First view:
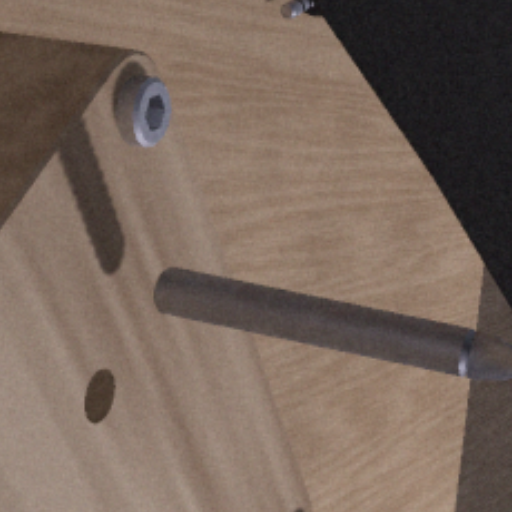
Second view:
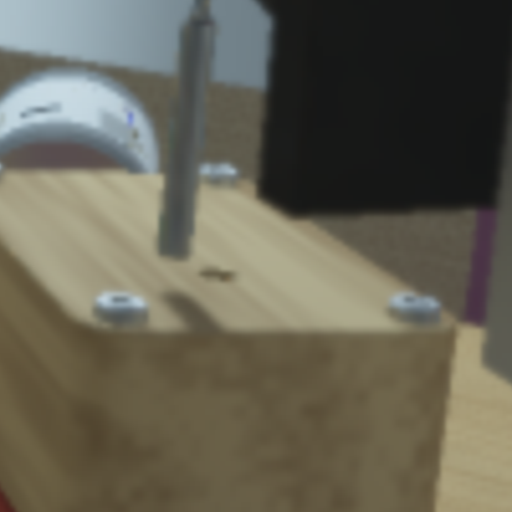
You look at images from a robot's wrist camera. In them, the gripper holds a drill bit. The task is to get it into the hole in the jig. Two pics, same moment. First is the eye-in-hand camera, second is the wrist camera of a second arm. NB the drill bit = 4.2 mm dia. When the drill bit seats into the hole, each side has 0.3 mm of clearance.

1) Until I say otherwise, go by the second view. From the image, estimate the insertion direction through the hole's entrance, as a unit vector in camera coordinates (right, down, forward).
[-0.07, 0.97, 0.22]
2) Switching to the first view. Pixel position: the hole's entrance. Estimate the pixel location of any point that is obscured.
[100, 395]
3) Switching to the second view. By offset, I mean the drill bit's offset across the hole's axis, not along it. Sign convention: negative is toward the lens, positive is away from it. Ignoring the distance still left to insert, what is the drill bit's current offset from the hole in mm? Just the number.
-8.3
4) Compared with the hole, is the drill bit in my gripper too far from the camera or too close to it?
It's too close to the camera.
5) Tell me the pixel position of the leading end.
[172, 257]
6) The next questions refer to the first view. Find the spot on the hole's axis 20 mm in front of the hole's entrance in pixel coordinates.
[316, 431]
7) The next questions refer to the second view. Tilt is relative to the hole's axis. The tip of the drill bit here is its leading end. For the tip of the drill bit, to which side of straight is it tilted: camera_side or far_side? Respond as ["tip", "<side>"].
["tip", "camera_side"]
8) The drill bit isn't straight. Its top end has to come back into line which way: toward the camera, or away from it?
toward
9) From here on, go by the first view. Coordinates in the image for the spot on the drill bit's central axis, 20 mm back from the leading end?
[378, 334]
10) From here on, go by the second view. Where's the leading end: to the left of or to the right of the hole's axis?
Left
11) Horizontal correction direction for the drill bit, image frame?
right
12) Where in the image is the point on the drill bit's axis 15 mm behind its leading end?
[186, 133]
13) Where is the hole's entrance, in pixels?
[218, 274]
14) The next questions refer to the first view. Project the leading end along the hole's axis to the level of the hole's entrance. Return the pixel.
[123, 283]
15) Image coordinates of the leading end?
[163, 289]
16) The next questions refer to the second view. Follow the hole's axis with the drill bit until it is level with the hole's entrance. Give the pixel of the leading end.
[169, 288]
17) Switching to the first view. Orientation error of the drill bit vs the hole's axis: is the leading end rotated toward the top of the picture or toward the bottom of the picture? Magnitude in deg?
Up, 3°
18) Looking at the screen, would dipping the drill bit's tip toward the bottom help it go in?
Yes
